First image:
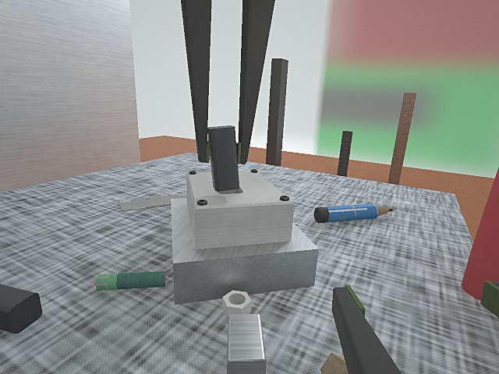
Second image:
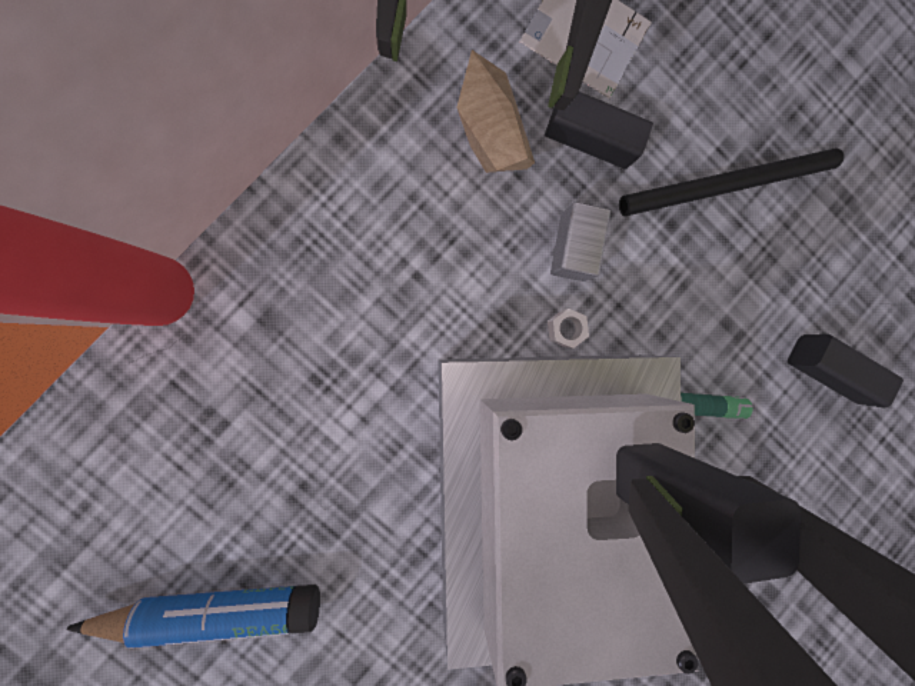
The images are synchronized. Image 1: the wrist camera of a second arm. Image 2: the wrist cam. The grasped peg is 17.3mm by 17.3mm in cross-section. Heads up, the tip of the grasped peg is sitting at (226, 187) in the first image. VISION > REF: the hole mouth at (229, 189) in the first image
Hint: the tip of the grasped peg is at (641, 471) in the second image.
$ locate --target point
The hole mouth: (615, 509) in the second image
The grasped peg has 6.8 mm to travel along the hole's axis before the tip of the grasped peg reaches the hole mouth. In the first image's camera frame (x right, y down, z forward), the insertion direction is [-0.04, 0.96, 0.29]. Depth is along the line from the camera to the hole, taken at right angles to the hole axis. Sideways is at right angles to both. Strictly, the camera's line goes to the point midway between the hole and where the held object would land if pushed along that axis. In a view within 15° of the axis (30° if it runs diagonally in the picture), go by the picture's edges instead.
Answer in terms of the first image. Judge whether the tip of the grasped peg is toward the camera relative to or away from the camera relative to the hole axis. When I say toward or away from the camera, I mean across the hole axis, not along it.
toward
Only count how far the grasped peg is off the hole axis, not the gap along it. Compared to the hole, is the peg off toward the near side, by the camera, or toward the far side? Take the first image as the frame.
Toward the near side, 15 mm.
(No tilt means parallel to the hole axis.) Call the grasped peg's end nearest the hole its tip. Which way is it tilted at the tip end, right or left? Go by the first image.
right
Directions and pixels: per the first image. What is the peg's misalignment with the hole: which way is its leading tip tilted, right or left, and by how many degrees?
Right, 6 degrees
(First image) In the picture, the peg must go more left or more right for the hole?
More right
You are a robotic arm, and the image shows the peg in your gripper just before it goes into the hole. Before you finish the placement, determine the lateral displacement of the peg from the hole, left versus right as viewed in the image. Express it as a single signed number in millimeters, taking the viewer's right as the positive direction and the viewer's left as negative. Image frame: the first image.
-2 mm
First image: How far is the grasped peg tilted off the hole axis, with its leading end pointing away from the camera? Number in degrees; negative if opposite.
-1
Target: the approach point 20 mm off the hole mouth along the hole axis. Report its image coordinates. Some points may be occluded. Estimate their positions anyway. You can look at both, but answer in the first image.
(229, 164)
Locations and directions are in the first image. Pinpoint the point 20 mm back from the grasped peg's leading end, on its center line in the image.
(223, 159)
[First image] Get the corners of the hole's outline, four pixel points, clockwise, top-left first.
(214, 186), (238, 185), (244, 193), (218, 194)
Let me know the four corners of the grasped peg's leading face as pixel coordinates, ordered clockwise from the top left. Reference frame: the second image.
(616, 446), (665, 442), (665, 495), (615, 500)
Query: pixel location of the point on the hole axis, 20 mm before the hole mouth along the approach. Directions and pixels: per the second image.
(649, 538)
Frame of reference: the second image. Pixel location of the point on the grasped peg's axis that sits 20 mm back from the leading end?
(688, 497)
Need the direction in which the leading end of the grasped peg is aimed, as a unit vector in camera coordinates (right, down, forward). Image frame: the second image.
[-0.19, -0.04, 0.98]
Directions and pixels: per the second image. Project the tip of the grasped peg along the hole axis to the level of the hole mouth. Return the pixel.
(630, 464)
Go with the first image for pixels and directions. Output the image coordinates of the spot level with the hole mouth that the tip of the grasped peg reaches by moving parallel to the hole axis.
(225, 196)
